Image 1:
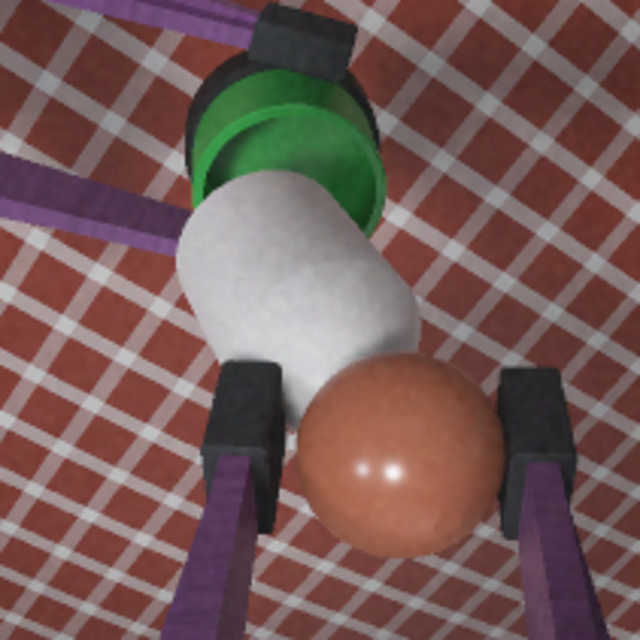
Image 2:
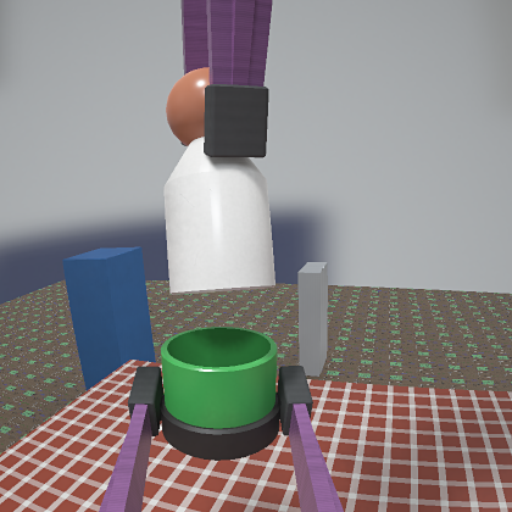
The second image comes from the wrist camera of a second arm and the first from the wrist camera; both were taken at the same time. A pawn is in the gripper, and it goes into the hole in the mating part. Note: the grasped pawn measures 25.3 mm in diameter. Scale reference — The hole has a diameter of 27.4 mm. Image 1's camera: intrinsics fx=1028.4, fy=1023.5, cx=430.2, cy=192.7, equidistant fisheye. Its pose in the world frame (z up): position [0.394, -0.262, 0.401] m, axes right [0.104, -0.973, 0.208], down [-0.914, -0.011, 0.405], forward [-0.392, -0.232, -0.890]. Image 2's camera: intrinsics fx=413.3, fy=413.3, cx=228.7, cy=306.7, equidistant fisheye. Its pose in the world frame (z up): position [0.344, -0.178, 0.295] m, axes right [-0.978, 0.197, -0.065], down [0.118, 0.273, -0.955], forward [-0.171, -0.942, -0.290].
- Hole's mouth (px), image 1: (290, 196)
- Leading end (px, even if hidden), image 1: (261, 248)
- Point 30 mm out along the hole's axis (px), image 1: (308, 299)
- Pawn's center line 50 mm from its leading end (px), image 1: (412, 472)
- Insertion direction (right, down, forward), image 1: [-0.20, -0.45, 0.87]
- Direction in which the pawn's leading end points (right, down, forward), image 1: [-0.45, -0.43, 0.78]
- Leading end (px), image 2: (223, 291)
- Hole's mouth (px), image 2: (218, 345)
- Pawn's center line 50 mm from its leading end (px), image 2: (209, 99)
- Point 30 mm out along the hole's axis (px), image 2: (216, 231)
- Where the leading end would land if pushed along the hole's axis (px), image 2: (224, 353)
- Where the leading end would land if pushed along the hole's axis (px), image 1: (255, 197)
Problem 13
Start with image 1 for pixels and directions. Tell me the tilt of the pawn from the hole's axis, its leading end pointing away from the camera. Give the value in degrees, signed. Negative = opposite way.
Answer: -2.0
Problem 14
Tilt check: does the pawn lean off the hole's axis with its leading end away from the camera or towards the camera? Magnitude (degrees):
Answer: Towards, 2.0 degrees
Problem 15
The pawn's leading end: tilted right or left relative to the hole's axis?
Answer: Left
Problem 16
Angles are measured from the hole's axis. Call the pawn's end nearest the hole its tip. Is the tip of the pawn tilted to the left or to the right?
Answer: The tip is tilted to the left.
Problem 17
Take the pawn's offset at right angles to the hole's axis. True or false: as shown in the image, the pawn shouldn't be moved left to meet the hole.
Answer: True
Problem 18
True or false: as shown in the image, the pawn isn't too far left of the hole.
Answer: False
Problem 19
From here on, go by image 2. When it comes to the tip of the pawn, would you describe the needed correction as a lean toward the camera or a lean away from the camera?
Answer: Away
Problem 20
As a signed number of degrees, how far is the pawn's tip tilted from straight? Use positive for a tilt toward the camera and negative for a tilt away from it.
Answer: +14.9°
